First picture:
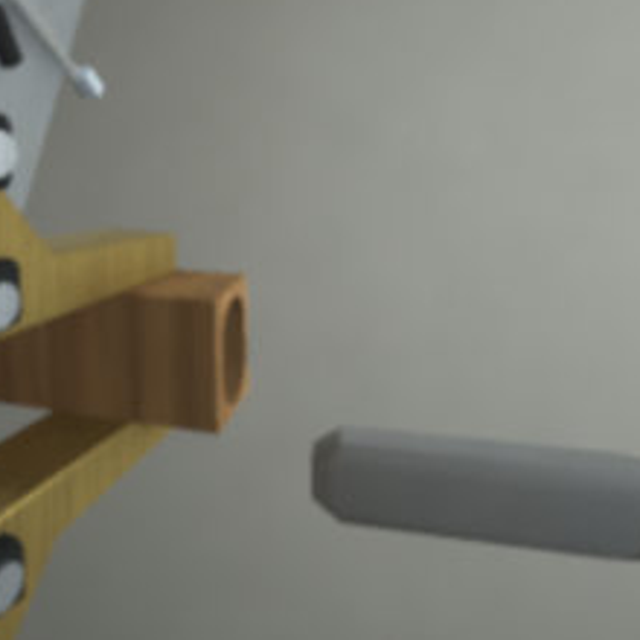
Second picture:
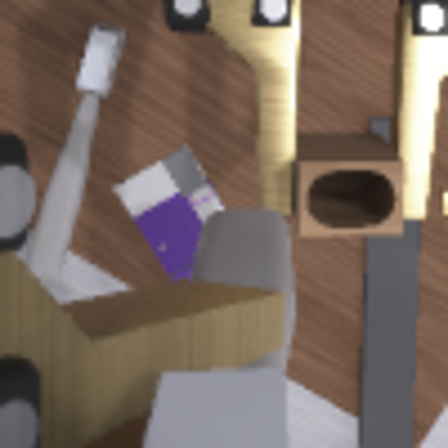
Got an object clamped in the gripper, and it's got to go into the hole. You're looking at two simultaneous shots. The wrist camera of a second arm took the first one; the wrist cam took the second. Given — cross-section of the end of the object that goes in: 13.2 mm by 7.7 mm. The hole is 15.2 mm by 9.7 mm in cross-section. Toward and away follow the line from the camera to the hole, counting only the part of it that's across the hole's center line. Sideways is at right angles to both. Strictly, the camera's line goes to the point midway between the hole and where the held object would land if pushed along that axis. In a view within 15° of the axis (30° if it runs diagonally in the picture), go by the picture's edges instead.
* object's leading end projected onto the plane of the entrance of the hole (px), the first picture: [241, 458]
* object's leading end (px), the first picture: [313, 469]
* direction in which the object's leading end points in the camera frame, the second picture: [-0.18, -0.13, 0.97]
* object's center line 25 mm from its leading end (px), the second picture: [242, 278]
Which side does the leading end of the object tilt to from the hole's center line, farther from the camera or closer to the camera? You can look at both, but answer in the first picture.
closer
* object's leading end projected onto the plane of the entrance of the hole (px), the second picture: [247, 212]
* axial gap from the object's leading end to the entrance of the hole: 10.8 mm
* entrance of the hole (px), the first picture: [234, 349]
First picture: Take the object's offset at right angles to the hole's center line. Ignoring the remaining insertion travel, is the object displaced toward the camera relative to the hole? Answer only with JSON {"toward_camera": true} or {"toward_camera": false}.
{"toward_camera": false}
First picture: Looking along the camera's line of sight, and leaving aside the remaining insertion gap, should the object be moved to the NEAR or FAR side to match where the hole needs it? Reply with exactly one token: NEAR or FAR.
NEAR
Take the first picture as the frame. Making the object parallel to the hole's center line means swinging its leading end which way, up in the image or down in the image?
up
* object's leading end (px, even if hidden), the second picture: [246, 226]
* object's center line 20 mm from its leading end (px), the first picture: [461, 487]
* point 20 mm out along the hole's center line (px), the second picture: [362, 224]
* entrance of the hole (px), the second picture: [351, 199]
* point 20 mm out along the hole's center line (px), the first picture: [377, 364]
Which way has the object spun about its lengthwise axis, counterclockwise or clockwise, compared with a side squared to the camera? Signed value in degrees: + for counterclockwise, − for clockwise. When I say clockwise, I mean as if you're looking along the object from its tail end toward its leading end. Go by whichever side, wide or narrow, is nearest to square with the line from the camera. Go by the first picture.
32.2
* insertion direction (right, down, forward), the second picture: [-0.18, -0.08, 0.98]
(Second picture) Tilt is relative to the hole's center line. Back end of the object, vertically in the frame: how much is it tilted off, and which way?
3.4°, down
